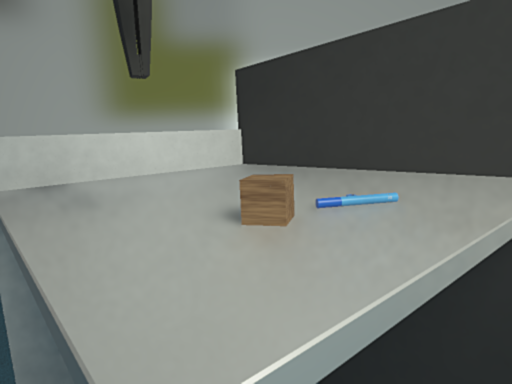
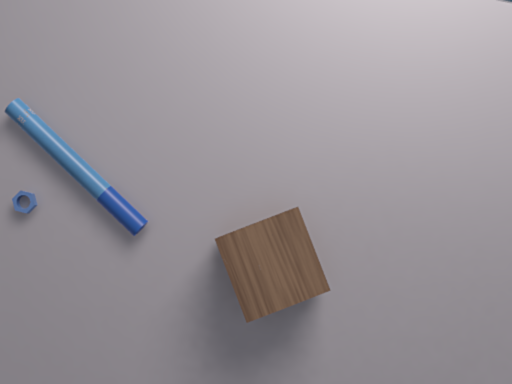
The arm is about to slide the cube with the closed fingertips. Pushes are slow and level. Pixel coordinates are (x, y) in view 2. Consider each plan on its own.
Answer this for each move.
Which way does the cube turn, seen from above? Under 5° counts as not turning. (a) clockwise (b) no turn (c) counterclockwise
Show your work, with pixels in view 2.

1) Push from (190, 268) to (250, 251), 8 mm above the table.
Center of mass: (271, 262)
Looking along the push, its line passes 11 mm left of the center of mass.
Pushing on the left turns it clockwise.
Answer: a

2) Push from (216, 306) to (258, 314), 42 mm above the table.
Center of mass: (271, 262)
Looking along the push, its line passes 39 mm right of the center of mass.
Pushing on the right turns it counterclockwise.
Answer: c

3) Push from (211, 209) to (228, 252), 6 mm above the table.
Center of mass: (271, 262)
Looking along the push, its line passes 29 mm right of the center of mass.
Pushing on the right turns it counterclockwise.
Answer: c

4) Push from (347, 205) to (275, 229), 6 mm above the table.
Center of mass: (271, 262)
Looking along the push, its line passes 22 mm right of the center of mass.
Pushing on the right turns it counterclockwise.
Answer: c

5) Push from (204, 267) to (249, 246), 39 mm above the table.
Center of mass: (271, 262)
Looking along the push, its line passes 18 mm left of the center of mass.
Pushing on the left turns it clockwise.
Answer: a

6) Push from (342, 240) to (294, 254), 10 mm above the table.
Center of mass: (271, 262)
The line of the push goes through the center of mass.
That leaves almost no lever to turn it.
Answer: b
